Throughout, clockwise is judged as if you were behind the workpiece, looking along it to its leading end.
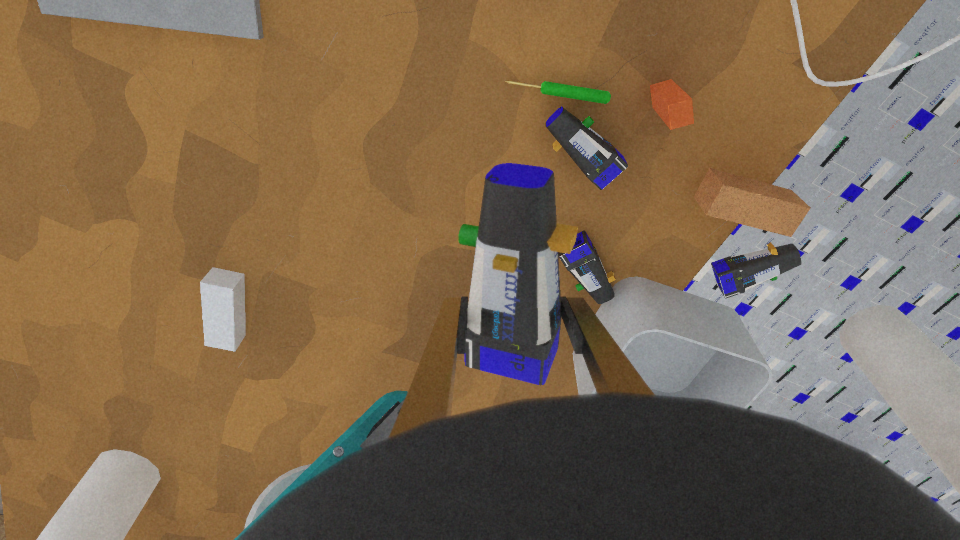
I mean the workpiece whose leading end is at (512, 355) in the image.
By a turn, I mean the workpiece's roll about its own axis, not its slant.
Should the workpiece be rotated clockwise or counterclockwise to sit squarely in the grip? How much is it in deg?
counterclockwise, 20°
